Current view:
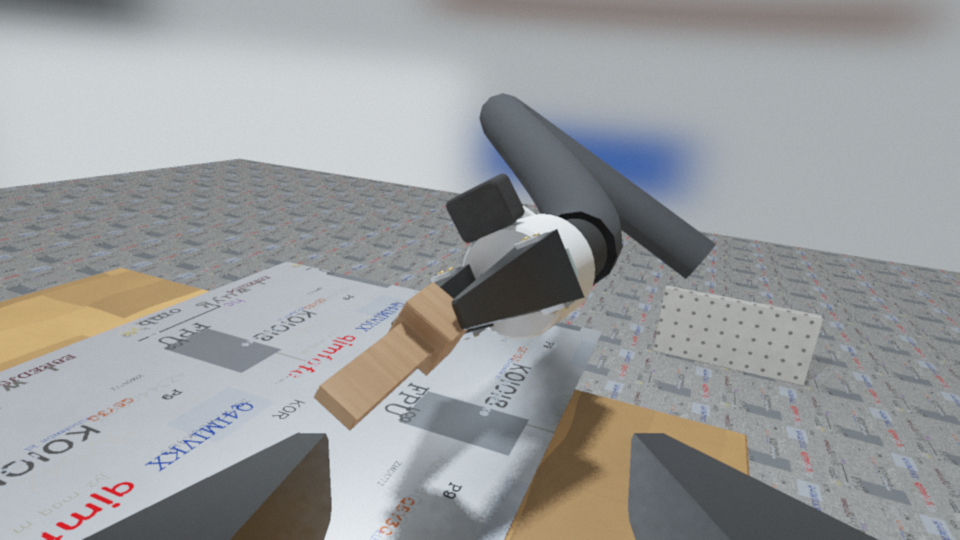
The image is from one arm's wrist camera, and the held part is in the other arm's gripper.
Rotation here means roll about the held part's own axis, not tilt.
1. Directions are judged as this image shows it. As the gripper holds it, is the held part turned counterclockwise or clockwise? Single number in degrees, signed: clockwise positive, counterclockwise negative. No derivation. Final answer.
-29
